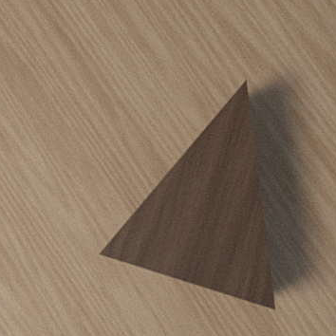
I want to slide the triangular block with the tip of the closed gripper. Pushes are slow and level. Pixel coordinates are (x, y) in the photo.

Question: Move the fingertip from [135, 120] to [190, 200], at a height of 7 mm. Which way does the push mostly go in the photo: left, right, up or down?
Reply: down

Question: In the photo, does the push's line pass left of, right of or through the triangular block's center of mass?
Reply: Through it

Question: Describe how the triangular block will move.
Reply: It slides along with almost no turn.
